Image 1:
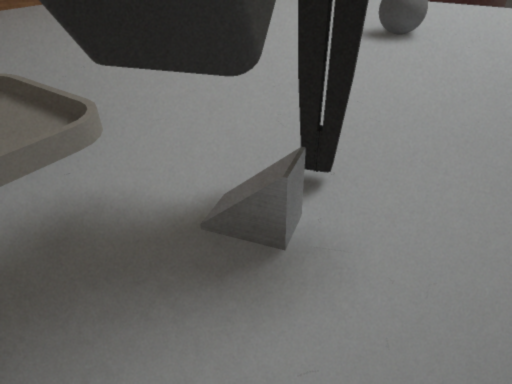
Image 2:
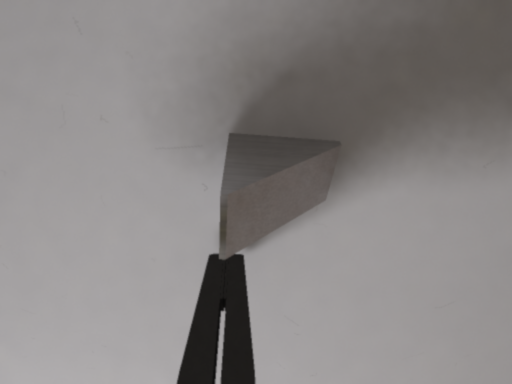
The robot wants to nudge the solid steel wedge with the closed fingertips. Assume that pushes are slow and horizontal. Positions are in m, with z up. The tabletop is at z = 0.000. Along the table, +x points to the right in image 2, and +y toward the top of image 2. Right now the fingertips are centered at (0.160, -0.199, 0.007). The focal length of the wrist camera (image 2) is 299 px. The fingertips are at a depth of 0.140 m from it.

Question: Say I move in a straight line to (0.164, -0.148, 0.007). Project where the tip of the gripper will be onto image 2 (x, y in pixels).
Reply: (230, 165)

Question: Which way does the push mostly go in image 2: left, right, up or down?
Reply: up

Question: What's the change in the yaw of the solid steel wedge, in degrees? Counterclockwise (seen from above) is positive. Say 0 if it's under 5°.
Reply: -36
